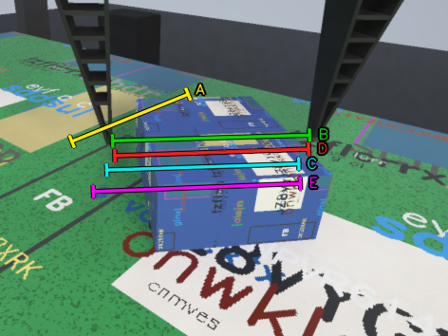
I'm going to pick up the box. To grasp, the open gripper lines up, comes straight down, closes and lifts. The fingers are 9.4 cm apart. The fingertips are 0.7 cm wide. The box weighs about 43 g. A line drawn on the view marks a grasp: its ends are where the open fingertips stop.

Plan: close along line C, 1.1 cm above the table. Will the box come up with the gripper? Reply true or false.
true
